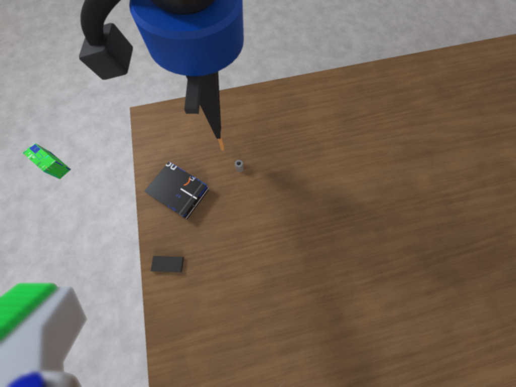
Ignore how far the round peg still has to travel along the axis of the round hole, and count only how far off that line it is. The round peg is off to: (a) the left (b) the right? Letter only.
a
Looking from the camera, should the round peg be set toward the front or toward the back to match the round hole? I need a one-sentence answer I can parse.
It should be set toward the front.
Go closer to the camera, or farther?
Closer.
